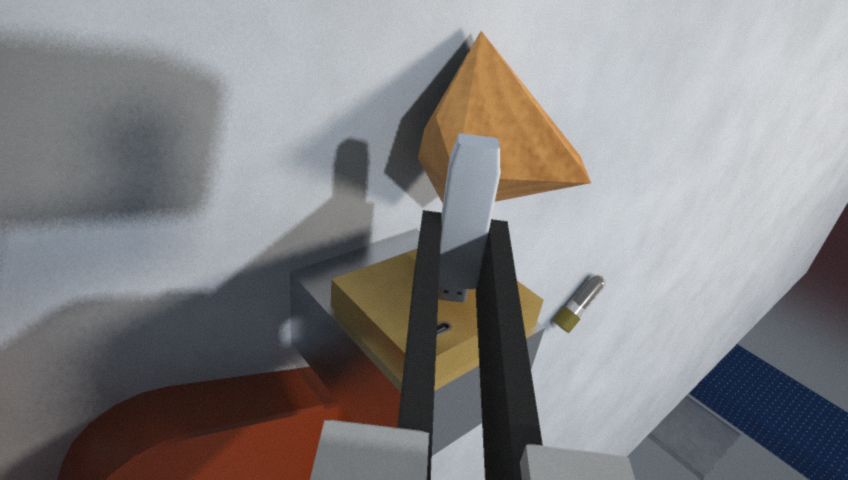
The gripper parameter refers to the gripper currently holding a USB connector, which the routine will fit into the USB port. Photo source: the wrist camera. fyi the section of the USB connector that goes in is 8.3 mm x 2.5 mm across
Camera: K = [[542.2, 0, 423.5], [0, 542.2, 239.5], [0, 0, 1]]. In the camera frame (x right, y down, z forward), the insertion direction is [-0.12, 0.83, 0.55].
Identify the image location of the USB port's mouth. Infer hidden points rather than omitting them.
(437, 329)

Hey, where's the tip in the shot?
(451, 299)

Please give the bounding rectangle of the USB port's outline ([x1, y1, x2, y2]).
[424, 322, 449, 336]

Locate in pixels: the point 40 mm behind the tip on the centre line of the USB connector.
(474, 167)

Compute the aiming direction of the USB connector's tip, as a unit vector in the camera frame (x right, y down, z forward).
[-0.11, 0.84, 0.53]

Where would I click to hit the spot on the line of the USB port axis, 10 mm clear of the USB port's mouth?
(442, 302)

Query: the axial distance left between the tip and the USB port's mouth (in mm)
10 mm

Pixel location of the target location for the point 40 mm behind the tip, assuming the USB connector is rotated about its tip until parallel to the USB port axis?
(476, 168)

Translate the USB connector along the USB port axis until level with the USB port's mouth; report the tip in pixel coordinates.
(445, 326)

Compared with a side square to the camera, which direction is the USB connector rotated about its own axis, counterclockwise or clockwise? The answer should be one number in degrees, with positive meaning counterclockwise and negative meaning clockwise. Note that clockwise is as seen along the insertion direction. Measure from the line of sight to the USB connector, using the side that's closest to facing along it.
+6

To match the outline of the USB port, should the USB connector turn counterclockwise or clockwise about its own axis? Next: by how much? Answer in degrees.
counterclockwise, 42°

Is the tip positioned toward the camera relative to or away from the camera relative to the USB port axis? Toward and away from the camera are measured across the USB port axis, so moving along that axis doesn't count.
away

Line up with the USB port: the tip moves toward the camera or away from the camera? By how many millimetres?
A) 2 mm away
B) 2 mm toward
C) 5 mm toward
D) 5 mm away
B

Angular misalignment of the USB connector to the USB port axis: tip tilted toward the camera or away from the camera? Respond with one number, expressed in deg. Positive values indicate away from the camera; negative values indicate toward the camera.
-1
